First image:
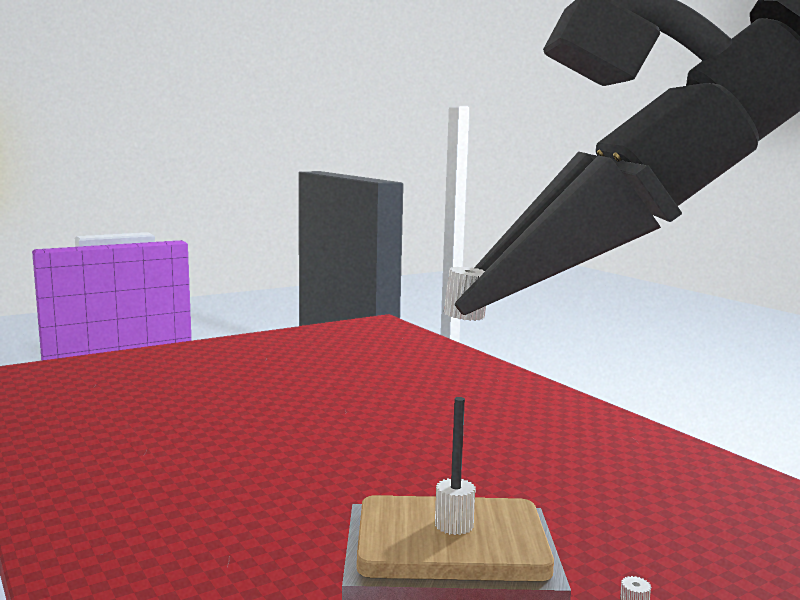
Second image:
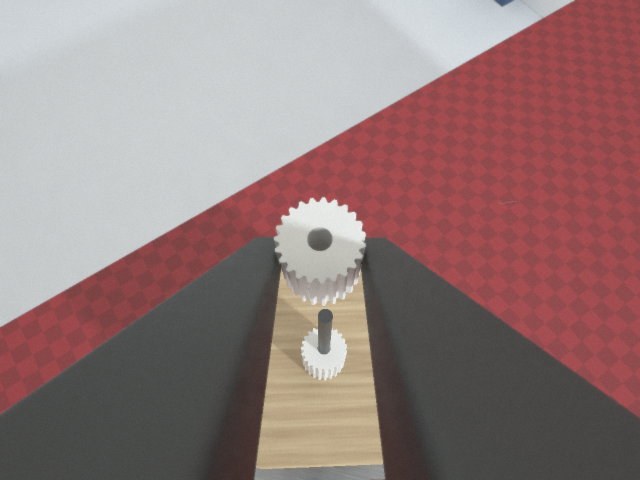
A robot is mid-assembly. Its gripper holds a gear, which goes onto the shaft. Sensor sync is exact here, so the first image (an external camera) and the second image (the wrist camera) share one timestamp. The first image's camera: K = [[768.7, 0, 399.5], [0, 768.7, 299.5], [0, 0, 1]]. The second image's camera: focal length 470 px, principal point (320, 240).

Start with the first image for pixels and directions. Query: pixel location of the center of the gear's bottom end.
(464, 314)
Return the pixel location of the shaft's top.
(459, 398)
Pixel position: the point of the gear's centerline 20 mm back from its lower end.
(469, 274)
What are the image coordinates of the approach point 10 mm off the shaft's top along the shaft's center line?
(460, 379)
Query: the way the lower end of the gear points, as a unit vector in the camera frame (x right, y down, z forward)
[-0.12, 0.96, 0.25]
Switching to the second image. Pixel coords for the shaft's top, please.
(325, 316)
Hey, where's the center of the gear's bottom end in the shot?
(321, 268)
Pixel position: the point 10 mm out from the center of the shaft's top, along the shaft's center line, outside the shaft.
(325, 306)
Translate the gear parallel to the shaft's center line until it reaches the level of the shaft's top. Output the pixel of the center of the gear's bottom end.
(320, 316)
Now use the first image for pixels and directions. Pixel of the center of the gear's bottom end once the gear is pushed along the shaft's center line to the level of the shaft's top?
(460, 399)
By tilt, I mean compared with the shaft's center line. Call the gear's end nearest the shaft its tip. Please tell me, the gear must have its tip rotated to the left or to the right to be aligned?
To the right.
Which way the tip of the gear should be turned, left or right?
It should be turned to the right.
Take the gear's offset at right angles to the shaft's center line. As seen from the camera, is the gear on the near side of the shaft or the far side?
near
